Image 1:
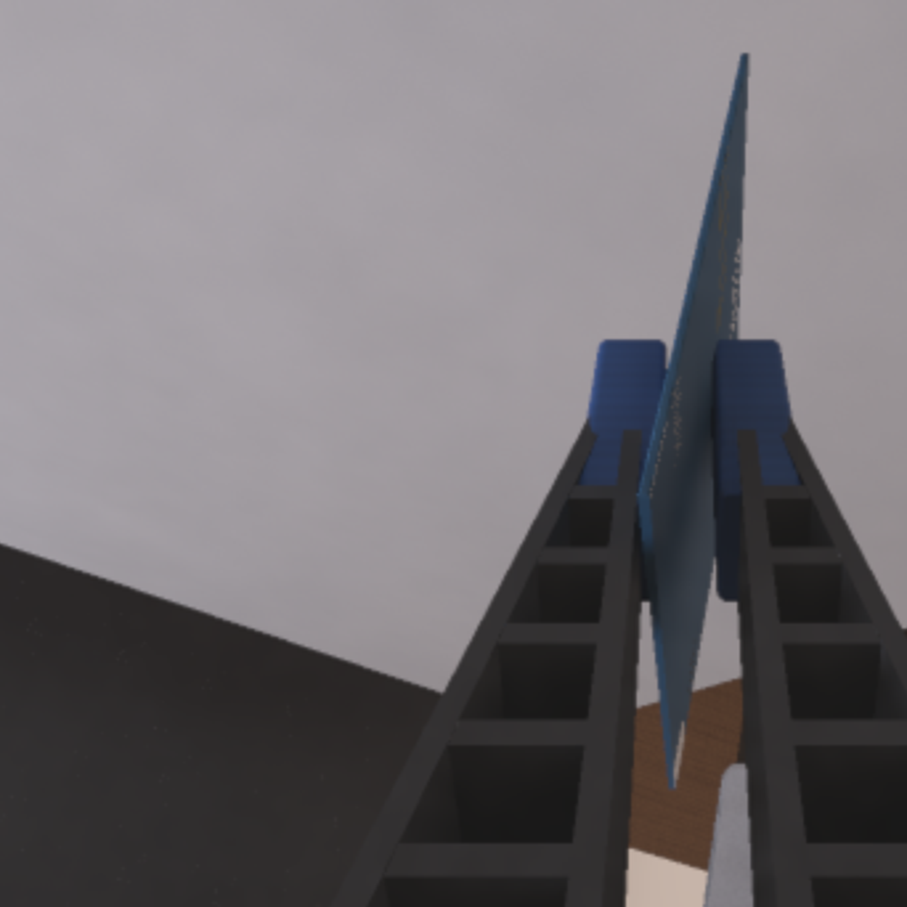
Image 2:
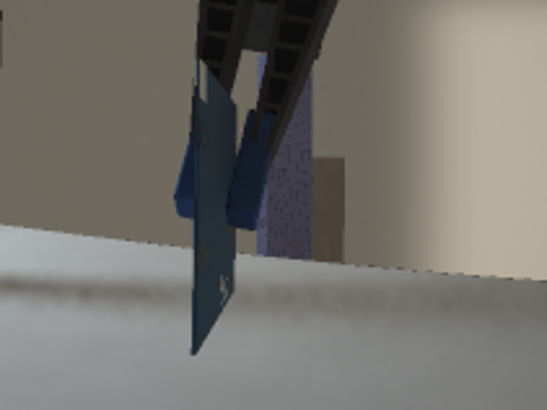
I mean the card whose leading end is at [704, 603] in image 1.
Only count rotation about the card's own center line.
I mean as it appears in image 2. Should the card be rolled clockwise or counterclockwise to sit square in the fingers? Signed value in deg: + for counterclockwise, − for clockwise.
-10.2

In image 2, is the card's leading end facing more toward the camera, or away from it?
Toward

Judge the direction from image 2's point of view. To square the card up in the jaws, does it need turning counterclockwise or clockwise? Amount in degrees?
Clockwise, 10.2 degrees

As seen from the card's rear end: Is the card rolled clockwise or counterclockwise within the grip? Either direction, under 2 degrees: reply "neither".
Clockwise
